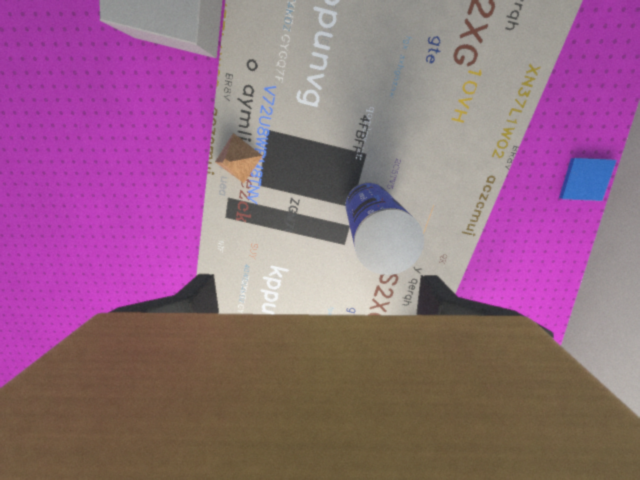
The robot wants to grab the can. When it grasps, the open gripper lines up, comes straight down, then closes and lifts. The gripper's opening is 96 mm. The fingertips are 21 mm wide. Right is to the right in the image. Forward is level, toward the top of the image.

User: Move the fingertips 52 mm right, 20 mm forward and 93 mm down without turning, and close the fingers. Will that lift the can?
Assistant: No
